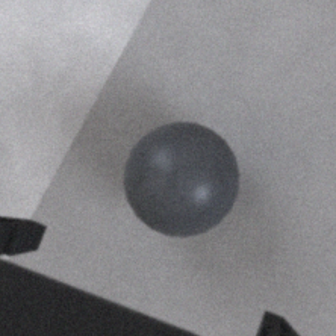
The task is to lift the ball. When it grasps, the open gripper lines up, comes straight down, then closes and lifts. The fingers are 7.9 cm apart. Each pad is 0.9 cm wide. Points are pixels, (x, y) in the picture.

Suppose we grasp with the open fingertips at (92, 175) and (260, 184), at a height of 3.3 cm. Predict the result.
It's held firmly, and lifts cleanly.
